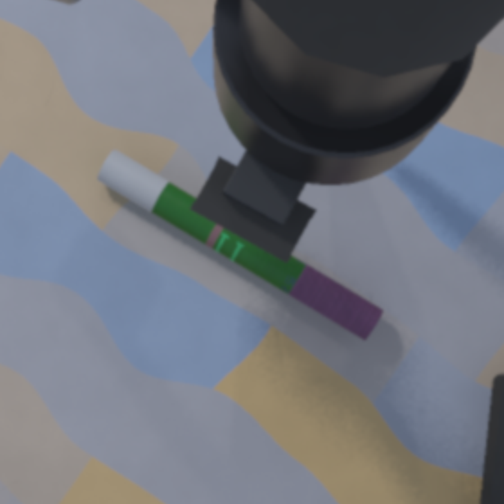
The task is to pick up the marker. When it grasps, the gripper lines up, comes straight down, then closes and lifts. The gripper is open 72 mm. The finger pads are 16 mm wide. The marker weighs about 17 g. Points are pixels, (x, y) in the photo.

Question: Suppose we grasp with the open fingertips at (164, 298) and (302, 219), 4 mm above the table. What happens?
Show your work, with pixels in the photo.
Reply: Way in: clear.
The fingers overlap it by 12 mm from their tips.
Width at the pads: 24 mm
Once gripped, the pads press on it head-on.
Weight: about 17 g
Center of mass: (240, 245), 4 mm horizontally from the middle of where it's gripped
The pads can hold that.
Answer: It's held firmly, and lifts cleanly.
